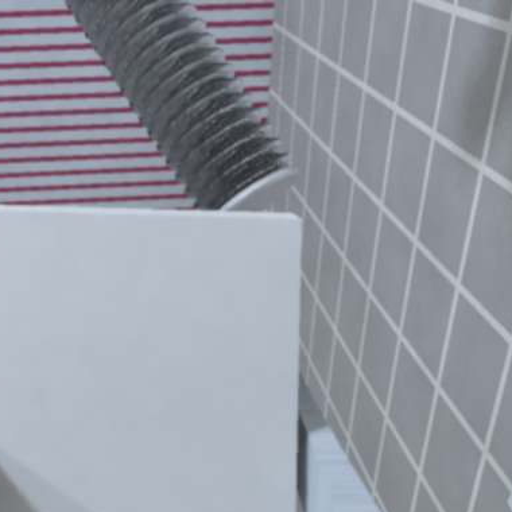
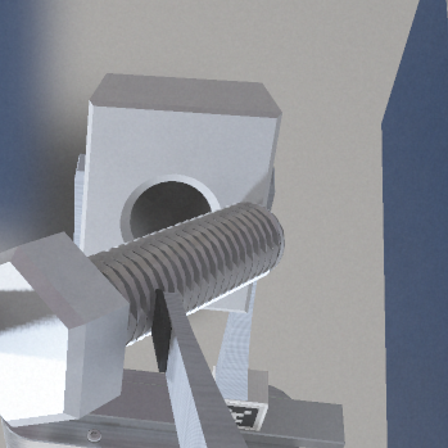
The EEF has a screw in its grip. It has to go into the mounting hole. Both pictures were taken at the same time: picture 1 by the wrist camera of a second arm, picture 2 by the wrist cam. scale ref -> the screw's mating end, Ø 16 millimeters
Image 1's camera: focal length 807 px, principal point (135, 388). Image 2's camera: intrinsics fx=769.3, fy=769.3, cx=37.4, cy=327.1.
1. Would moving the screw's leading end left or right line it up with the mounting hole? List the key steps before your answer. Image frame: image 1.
Leading end at (255, 204), mounting hole at (144, 244)
Gap along the axis ≈ 6.3 mm
Pushed straight in, it lands at (254, 247)
Its miss has a component of 110.0 px right
Scale that way ≈ 6.92 px/mm
Offset = 110.0 / 6.92 = 15.9 mm
Answer: left

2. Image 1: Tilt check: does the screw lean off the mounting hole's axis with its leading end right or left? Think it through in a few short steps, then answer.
Leading end at (255, 204)
30 mm back along its center line: (147, 34)
If it were straight, that would be at (260, 4)
The difference has a component of 112.0 px left
At about 6.8 px/mm, that's 112.0 / 6.8 = 16.5 mm
Its rear end leans asin(16.5 / 30) = 33° that way, so its leading end points right
Answer: right

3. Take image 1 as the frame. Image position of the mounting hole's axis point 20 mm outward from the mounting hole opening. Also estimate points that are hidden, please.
(149, 109)

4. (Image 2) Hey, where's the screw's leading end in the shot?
(250, 239)

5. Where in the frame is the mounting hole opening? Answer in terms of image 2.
(170, 224)

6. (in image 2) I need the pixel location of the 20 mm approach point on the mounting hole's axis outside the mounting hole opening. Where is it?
(169, 256)

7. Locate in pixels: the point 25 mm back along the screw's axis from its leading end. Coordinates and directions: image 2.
(181, 269)

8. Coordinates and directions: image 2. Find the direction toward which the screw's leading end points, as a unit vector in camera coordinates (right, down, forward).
[0.68, -0.29, 0.67]

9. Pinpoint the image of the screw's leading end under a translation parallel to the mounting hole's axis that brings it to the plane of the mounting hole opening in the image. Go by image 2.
(247, 229)

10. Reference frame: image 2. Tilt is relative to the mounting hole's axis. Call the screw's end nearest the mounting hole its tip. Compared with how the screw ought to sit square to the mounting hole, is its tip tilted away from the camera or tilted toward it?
Away from the camera

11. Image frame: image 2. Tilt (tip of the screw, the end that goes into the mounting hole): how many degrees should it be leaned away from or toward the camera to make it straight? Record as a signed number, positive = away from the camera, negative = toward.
-9°

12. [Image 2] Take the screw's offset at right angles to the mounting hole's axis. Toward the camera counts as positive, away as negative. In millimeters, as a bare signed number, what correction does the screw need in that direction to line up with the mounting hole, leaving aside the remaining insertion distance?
3.5

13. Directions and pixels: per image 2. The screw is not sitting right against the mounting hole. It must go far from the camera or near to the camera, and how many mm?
Near to the camera, by 3.5 mm.

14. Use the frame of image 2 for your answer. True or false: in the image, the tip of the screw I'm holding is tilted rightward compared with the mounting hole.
True

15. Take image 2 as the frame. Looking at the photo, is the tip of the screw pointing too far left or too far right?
It's pointing too far right.
